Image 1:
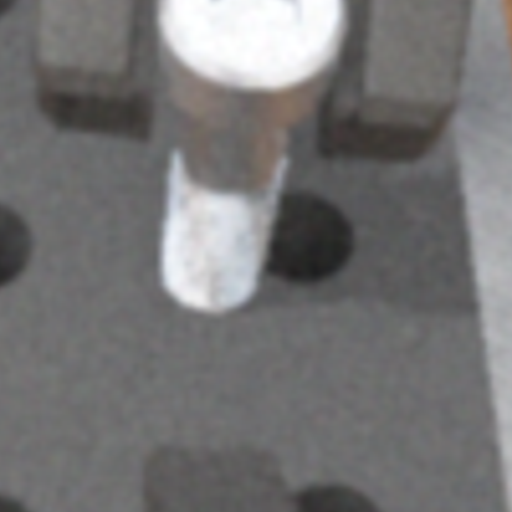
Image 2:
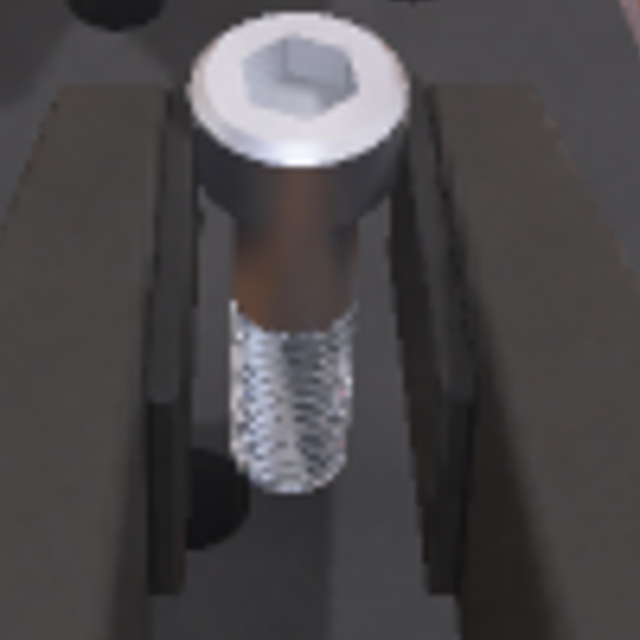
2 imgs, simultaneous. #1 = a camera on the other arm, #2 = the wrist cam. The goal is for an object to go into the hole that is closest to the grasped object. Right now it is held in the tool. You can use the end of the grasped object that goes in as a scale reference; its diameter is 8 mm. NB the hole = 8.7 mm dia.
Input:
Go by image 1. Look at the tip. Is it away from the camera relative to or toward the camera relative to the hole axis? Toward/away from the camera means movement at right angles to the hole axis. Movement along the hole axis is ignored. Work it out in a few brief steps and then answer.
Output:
Image 1: tip at (211,269), hole at (301,237)
Image 2: tip at (289,450), hole at (188,498)
Let g be the gap along the axis, d the offset away from image 1's camera, and s the offset to the right in image 1
s ≈ -6.6 mm
In image 1 it looks -4.0 mm out along the axis: 0.52 g + 0.86 d + 0.03 s = -4.0
In image 2 it looks 3.1 mm out along the axis: 0.54 g - 0.83 d + 0.12 s = 3.1
Solving: g = 0.2 mm, d = -4.6 mm
Answer: Toward
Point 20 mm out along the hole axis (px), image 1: (330,99)
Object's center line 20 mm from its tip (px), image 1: (232,136)
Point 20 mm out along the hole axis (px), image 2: (181,323)
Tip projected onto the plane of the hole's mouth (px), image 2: (289,452)
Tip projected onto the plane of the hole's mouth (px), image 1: (210,270)
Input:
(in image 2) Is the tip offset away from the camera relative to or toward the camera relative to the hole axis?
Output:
Away
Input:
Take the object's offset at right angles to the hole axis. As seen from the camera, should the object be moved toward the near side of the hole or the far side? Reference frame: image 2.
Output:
near
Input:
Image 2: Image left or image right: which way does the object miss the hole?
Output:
Image right
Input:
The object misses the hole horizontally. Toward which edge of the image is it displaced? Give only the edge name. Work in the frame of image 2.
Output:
right
